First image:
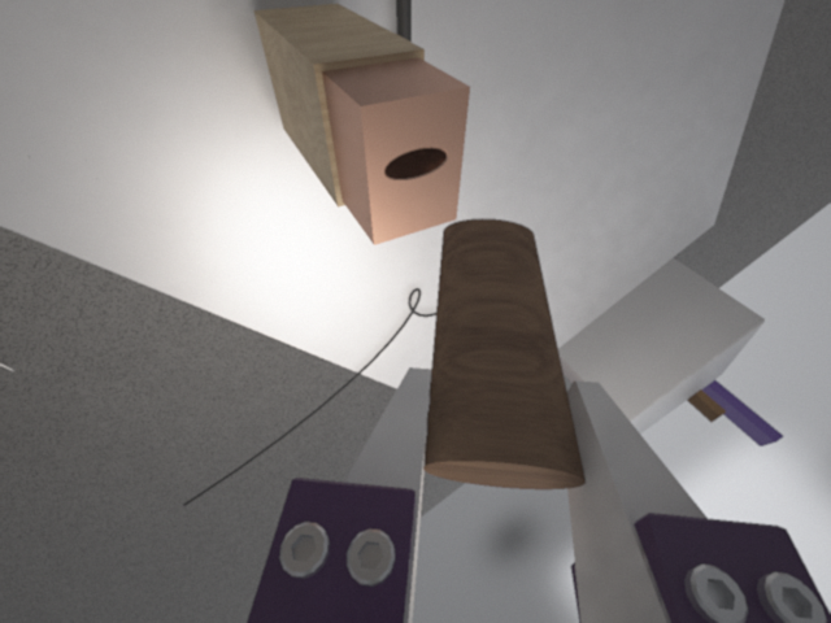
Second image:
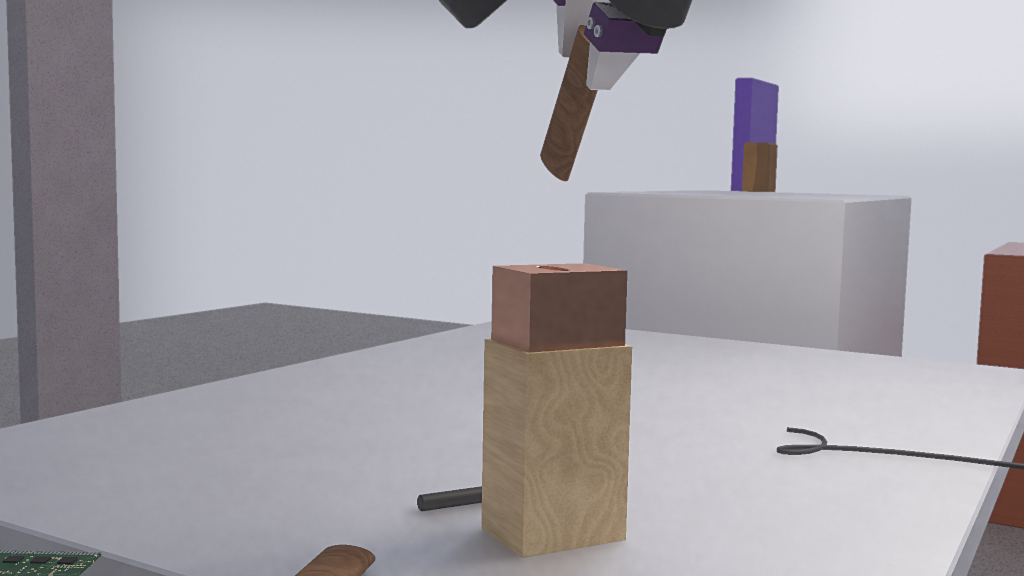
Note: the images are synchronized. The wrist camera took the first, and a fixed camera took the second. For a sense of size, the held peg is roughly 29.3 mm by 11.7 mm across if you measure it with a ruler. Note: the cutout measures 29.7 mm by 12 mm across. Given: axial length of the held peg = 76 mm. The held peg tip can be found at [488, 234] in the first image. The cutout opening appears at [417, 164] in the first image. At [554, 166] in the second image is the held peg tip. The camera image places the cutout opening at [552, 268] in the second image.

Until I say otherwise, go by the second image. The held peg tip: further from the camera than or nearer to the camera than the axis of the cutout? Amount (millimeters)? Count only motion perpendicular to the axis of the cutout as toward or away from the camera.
Nearer, 4.9 mm

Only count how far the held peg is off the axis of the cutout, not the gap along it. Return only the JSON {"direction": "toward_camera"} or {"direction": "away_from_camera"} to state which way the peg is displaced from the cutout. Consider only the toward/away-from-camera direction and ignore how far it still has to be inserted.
{"direction": "toward_camera"}

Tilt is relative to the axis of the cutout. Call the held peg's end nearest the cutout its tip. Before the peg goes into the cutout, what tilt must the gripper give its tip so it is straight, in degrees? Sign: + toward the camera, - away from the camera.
+31°

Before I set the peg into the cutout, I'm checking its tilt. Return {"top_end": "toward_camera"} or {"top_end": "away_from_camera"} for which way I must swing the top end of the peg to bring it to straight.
{"top_end": "away_from_camera"}

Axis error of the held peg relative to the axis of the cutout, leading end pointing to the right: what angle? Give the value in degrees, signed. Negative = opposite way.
-14

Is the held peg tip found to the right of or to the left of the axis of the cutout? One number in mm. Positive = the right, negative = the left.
-0.3
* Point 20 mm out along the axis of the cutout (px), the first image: [441, 186]
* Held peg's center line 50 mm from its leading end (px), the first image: [495, 359]
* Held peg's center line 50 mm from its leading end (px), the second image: [579, 85]
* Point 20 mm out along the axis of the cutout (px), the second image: [553, 232]
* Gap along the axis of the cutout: 56.3 mm
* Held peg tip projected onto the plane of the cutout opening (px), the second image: [552, 269]
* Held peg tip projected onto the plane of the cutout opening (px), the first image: [408, 159]
